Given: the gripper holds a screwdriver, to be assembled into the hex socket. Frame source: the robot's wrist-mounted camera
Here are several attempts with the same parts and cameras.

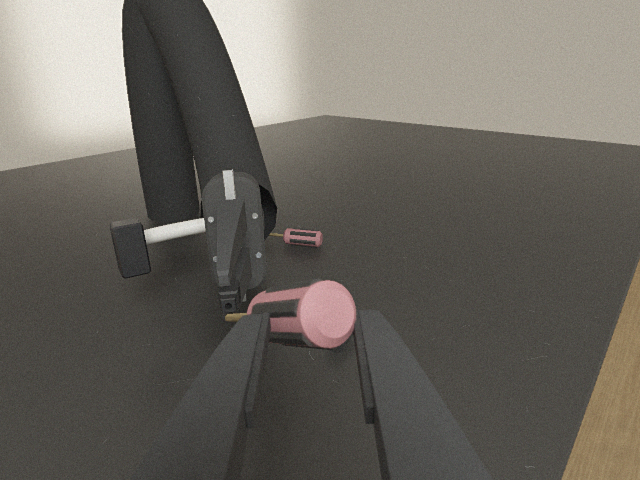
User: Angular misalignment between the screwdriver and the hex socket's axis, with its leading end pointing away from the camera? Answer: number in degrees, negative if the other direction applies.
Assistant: 29
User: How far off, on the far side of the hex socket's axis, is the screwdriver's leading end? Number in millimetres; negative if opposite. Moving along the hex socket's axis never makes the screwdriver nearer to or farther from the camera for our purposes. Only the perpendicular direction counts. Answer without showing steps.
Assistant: 1.8
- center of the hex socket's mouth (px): (228, 306)

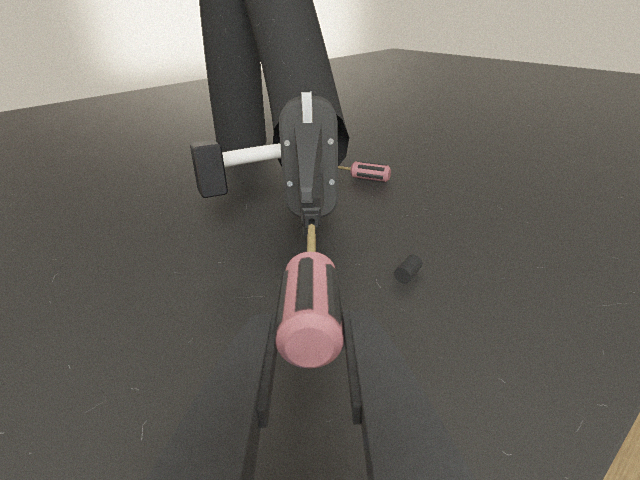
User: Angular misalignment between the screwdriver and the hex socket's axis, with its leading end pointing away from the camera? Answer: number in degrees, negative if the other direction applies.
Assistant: 0
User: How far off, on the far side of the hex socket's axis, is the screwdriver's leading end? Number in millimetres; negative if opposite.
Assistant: 0.0
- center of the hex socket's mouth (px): (311, 221)

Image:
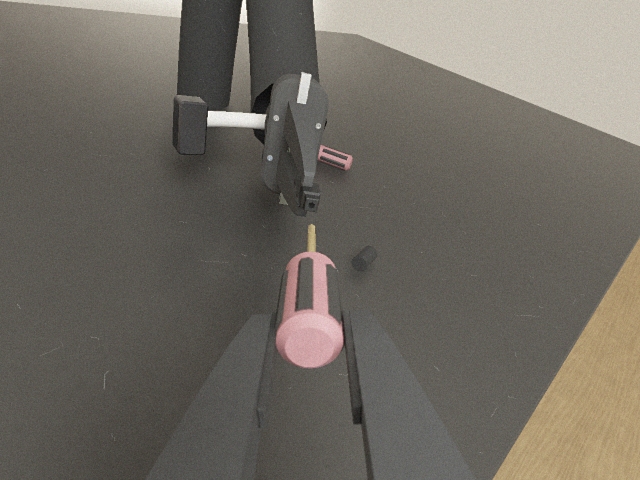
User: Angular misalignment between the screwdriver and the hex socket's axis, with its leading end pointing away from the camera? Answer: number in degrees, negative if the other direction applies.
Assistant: 5
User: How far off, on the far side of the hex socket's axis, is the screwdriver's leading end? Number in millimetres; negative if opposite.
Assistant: 1.0
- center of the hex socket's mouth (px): (311, 205)

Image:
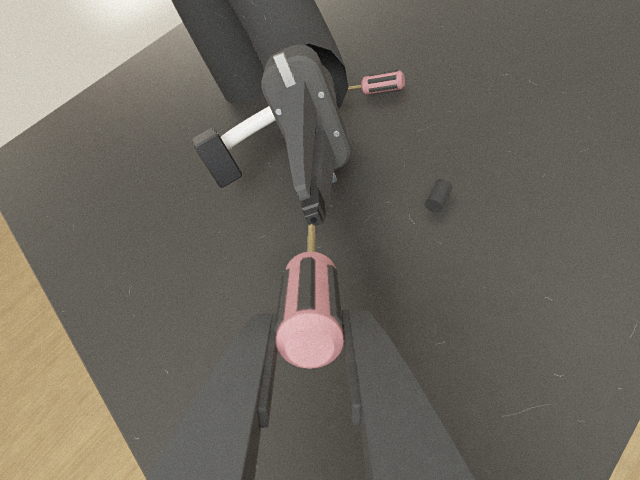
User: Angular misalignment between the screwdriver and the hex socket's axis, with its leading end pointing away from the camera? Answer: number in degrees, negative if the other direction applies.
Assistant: 14
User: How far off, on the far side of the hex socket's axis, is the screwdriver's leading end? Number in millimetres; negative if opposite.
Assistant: -3.0
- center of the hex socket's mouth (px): (313, 220)

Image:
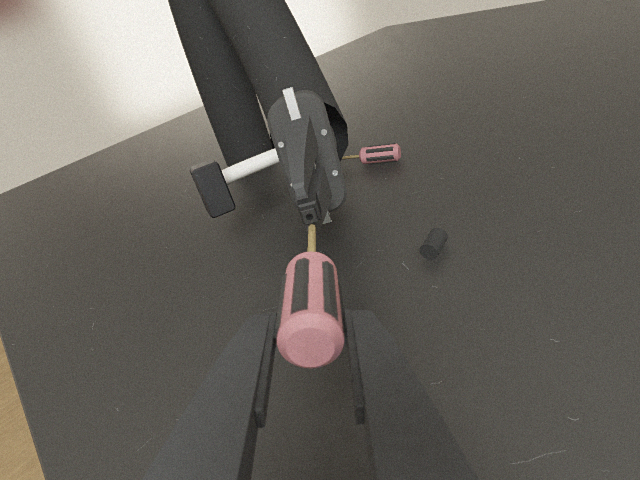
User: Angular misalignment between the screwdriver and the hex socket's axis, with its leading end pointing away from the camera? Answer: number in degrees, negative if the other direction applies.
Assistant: 0
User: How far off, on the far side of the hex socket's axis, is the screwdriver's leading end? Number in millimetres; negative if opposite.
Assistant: 5.6
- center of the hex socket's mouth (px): (309, 216)
